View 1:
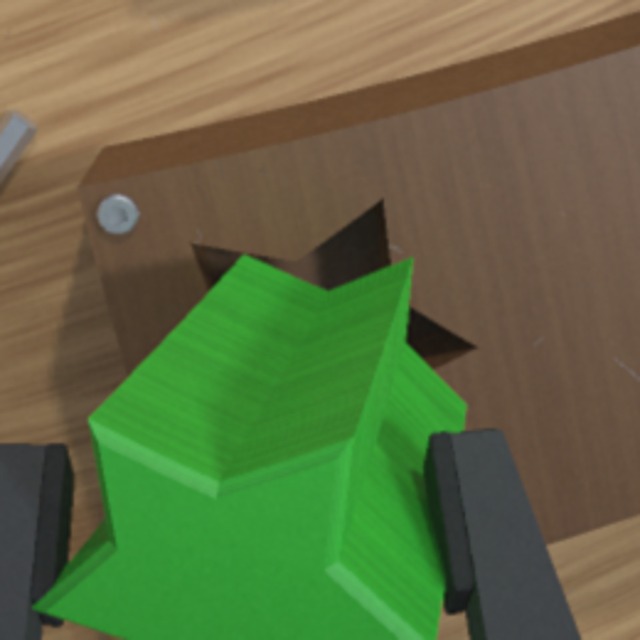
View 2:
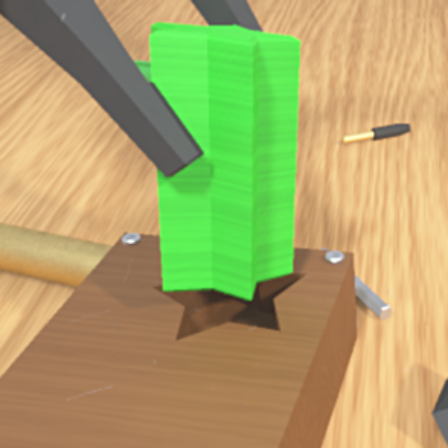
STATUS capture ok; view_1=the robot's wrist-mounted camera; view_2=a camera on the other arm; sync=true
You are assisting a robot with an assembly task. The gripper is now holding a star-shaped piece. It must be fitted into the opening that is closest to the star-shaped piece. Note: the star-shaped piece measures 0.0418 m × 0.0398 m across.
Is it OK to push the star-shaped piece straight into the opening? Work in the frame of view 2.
Not yet. Tilt the star-shaped piece's rear end 9° to the left and 10° nearer to the camera, pivoting on its tip. Turn it 12° anticlockwise, as seen from its rear end. Then push it straight in.
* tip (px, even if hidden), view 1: [331, 361]
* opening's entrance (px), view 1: [316, 342]
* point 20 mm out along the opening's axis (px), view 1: [326, 388]
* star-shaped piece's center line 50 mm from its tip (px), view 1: [263, 502]
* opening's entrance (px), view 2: [229, 294]
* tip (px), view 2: [222, 276]
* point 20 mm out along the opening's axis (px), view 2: [220, 240]
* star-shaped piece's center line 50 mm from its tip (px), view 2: [220, 110]
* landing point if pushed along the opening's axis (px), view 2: [226, 297]
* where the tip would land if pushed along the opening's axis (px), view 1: [326, 344]
